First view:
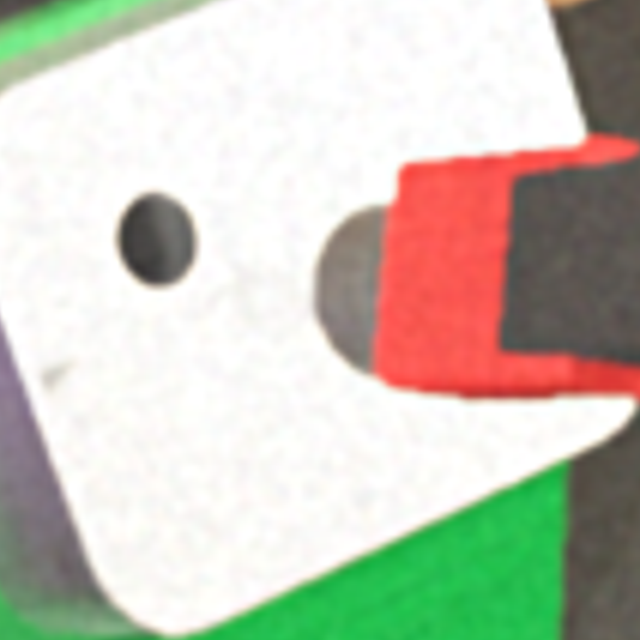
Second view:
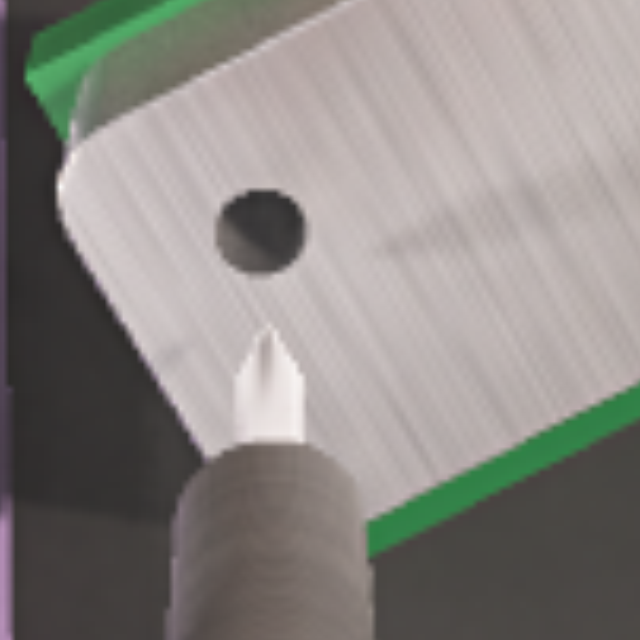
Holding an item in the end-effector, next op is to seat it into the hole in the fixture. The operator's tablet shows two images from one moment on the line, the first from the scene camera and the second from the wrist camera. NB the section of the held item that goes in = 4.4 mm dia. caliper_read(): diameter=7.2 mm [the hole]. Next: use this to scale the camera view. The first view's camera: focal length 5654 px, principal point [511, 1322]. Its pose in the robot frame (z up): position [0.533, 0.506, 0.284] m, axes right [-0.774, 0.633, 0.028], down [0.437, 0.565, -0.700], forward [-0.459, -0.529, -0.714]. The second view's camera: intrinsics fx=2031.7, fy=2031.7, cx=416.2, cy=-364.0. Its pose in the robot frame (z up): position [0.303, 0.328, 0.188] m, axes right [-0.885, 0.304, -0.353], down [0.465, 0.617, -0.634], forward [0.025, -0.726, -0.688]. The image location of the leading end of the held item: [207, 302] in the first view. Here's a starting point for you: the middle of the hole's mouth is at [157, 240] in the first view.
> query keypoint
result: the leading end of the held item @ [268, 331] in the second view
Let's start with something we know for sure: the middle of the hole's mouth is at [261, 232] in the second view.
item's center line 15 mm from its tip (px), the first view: [322, 295]
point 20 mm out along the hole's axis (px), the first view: [308, 228]
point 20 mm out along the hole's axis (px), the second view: [261, 376]
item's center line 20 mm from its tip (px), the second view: [270, 495]
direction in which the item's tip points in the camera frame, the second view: [-0.08, -0.20, 0.98]
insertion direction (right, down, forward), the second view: [-0.08, -0.20, 0.98]
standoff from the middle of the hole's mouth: 6.7 mm
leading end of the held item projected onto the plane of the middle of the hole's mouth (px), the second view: [268, 285]
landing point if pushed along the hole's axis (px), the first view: [158, 305]

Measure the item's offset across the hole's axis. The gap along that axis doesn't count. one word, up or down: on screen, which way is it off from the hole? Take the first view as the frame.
down

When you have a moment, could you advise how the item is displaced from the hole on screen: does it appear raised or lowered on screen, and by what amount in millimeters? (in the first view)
Lowered, 4.4 mm
